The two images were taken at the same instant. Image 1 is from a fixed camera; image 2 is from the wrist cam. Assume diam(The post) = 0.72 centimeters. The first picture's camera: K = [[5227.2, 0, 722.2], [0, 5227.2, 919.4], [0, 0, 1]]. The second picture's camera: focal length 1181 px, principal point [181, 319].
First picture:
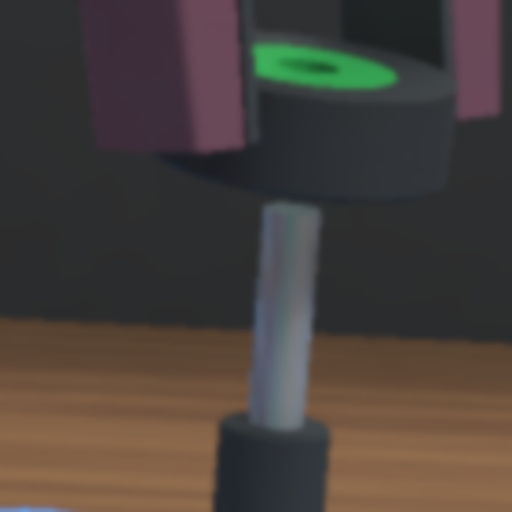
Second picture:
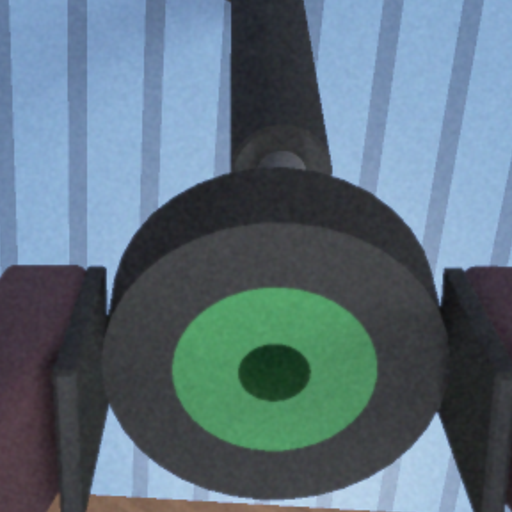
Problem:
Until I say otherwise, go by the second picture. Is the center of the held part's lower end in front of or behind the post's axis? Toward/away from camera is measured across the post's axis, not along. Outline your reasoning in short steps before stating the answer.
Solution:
The second picture: leading end at [271, 307], post at [288, 269]
The first picture: leading end at [295, 166], post at [292, 209]
Let g be the gap along the axis, d the offset away from the second picture's camera, and s the offset to the right in the second picture
s ≈ -2.3 mm
In the second picture it looks 4.3 mm out along the axis: 0.49 g + 0.87 d + 0.01 s = 4.3
In the first picture it looks 5.4 mm out along the axis: 0.98 g - 0.1 d + 0.16 s = 5.4
Solving: g = 6.0 mm, d = 1.6 mm
Answer: behind
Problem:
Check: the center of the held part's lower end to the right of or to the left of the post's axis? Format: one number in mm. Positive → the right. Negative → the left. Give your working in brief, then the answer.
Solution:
Leading end at [271, 307], post at [288, 269]
Gap along the axis ≈ 6.1 mm
Pushed straight on, it lands at [270, 282]
Its miss has a component of 19.2 px to the left
Scale that way ≈ 8.16 px/mm
Offset = 19.2 / 8.16 = 2.4 mm
Answer: -2.4
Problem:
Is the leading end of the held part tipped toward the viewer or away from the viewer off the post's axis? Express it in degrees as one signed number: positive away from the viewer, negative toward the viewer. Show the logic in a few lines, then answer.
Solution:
If it were straight, the held part would be seen about 31° from end-on
It's seen about 34° from end-on
Its tail end leans 34 - 31 = 3° away from the viewer, so its leading end points toward the viewer
Answer: -3
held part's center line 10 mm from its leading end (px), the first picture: [305, 88]
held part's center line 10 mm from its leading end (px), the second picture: [273, 357]
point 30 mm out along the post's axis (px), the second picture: [300, 414]
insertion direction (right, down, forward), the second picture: [0.04, -0.52, 0.85]
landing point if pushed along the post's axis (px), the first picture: [292, 213]
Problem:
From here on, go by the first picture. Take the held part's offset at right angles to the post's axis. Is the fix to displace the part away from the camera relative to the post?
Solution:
Yes
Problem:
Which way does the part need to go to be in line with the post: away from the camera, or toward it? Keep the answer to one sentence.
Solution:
It needs to go away from the camera.
